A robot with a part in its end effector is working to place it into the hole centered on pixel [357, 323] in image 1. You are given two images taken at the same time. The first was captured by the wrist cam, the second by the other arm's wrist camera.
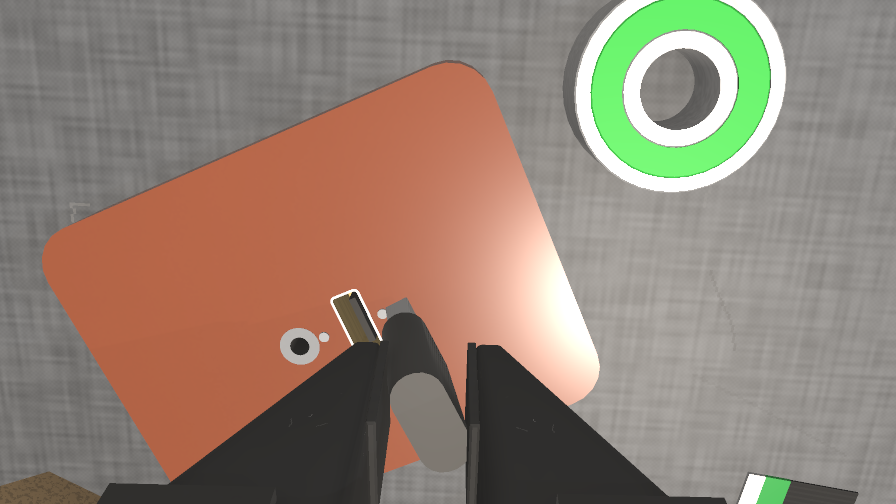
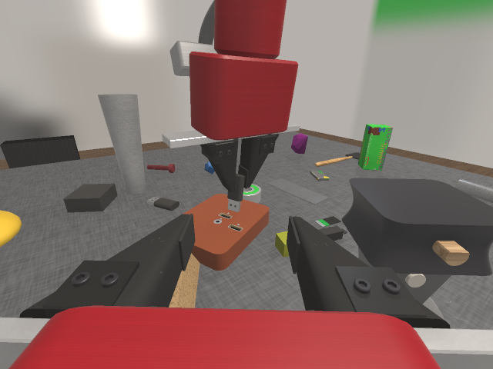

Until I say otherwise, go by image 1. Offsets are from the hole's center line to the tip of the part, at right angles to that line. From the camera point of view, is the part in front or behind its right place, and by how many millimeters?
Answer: In front, 2.7 mm
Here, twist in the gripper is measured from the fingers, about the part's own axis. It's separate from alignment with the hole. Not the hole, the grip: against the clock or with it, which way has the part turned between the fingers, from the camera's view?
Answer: against
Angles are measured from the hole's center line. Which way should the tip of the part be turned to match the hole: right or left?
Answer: Right
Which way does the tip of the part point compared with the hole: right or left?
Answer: Left
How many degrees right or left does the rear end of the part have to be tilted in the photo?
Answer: 7.2° left.
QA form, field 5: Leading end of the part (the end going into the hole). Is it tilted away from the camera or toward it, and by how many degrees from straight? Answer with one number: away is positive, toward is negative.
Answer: 4.1°
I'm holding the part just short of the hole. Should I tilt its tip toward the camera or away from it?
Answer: Toward the camera.
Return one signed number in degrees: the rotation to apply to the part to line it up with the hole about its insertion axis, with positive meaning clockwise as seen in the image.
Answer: 2.6
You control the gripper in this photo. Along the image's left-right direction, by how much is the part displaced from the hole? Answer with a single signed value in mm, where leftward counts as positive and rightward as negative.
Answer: -9.9 mm
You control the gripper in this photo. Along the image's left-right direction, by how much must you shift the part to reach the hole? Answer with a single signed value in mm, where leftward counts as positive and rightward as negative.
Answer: +9.9 mm
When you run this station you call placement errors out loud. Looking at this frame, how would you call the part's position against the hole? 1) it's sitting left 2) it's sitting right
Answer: 2
